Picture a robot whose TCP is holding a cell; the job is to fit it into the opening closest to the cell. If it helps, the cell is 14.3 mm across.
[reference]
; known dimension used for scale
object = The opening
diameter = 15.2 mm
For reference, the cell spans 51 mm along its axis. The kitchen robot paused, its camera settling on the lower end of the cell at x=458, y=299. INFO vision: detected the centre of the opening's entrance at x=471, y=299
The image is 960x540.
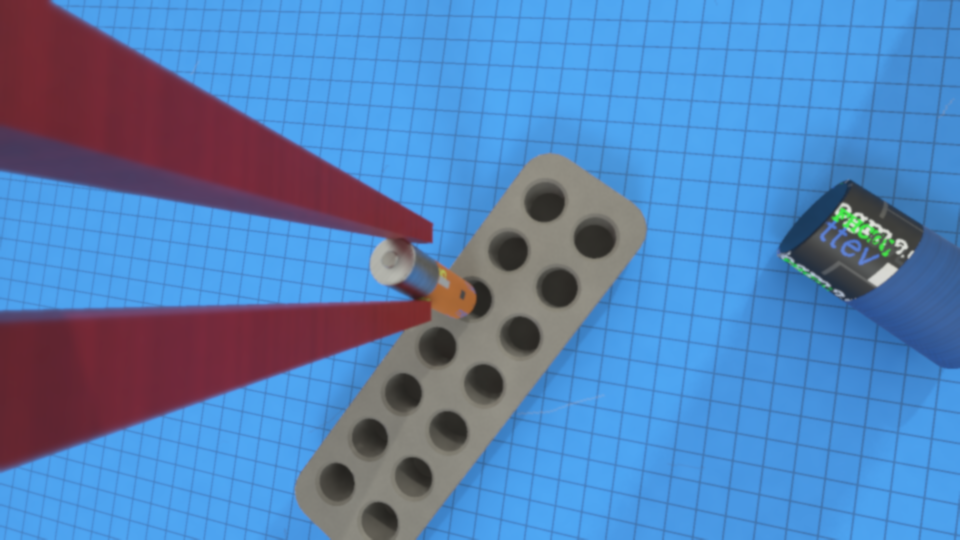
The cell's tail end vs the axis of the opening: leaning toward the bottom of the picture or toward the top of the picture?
Up
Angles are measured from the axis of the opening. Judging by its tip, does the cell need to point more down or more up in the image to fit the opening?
up
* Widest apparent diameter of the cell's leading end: 39 px
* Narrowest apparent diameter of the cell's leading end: 35 px
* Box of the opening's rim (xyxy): [452, 279, 491, 319]
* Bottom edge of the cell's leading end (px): x=456, y=318
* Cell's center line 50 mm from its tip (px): x=391, y=260
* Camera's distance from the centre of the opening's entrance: 19.2 cm
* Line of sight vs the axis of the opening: 12.9°
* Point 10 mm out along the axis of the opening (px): x=465, y=299
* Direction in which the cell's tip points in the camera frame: [0.33, 0.27, 0.90]
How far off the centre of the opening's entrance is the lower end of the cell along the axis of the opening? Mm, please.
Can't tell exactly from nearly end-on: about 0 to 14 mm. A side view would settle it.
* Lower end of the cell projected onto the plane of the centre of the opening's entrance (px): x=461, y=299
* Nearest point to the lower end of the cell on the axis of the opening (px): x=468, y=299
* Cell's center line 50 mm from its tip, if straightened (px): x=412, y=302
